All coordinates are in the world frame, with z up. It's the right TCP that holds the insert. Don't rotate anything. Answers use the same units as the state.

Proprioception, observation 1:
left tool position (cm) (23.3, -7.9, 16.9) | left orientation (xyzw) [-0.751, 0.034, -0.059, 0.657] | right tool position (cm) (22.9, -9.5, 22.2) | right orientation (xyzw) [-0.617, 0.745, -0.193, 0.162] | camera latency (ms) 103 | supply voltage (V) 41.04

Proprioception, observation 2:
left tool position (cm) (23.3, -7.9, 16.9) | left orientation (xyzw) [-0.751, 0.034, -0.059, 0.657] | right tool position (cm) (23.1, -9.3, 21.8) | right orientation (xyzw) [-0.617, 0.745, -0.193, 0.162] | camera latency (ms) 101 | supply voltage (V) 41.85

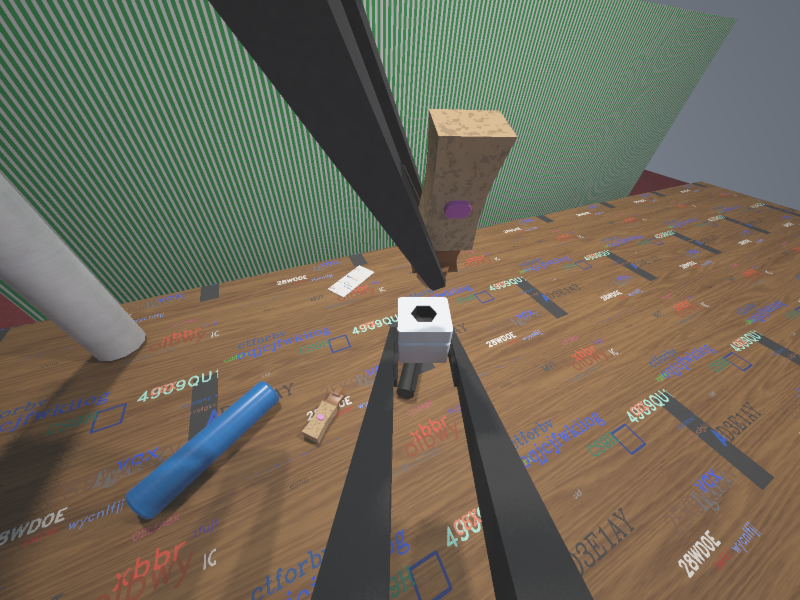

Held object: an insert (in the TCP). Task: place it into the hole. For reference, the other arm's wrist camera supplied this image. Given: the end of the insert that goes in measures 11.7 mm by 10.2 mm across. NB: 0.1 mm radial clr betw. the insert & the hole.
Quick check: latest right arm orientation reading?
[-0.617, 0.745, -0.193, 0.162]
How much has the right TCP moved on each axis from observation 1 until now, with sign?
(0.2, 0.2, -0.4)
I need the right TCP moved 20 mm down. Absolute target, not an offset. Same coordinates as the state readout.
(23.1, -9.3, 19.8)
